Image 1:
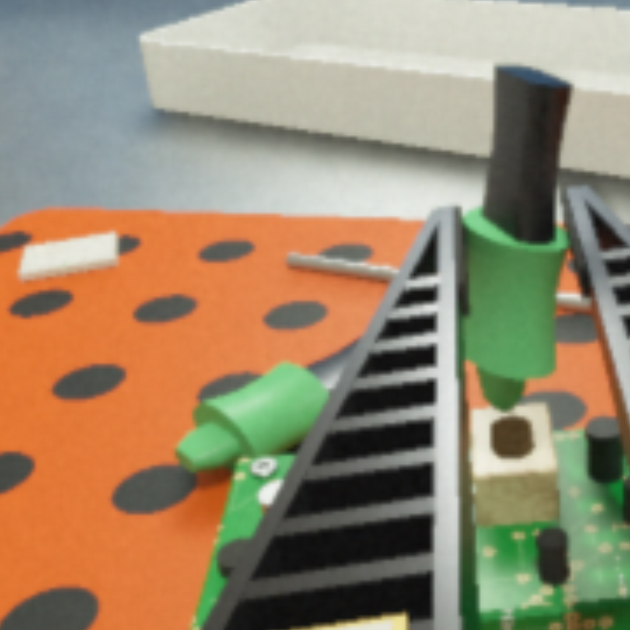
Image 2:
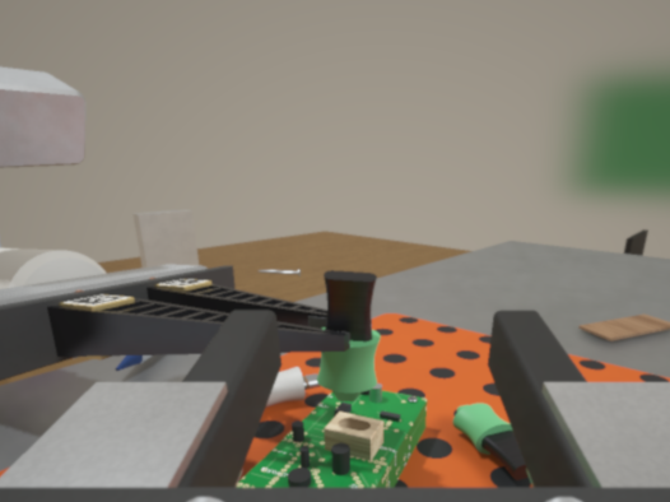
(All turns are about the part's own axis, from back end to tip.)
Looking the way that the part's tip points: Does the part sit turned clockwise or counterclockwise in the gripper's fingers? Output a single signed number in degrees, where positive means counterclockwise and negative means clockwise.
22
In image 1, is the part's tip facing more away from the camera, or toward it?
Away
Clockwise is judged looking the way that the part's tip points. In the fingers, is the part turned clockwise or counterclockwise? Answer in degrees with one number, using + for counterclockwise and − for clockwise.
22
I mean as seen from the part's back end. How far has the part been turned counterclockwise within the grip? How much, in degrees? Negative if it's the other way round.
22
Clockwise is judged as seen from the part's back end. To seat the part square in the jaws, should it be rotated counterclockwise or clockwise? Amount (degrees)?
22 deg clockwise
